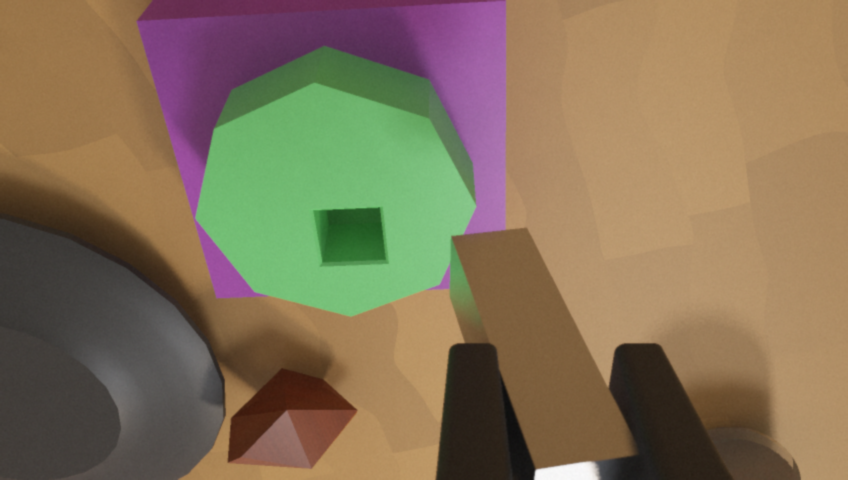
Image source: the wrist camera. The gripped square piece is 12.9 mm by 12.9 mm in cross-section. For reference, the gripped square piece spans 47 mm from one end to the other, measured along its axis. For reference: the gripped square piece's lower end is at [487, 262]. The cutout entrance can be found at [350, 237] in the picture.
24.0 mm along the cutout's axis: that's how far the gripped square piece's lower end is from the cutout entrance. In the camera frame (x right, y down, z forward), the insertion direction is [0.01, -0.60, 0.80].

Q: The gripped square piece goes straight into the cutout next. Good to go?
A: Not yet. Tilt the gripped square piece's tail end 11 degrees left, pivoting on its tip. Roll it 3 degrees counterclockwise, as seen from its tail end. Move the gripped square piece 25.5 mm left and 13.8 mm away from the camera. Then slide it straight in.

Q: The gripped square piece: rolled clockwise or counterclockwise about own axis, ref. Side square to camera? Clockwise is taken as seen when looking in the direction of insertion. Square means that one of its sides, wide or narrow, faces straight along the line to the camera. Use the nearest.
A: Clockwise
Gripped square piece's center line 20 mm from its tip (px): [520, 343]
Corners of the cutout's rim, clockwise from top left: [312, 211], [379, 208], [385, 261], [321, 264]
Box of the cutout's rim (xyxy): [312, 208, 385, 264]
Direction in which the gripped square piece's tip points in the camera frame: [-0.18, -0.58, 0.79]
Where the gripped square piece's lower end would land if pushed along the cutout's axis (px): [480, 184]
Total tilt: 11 degrees
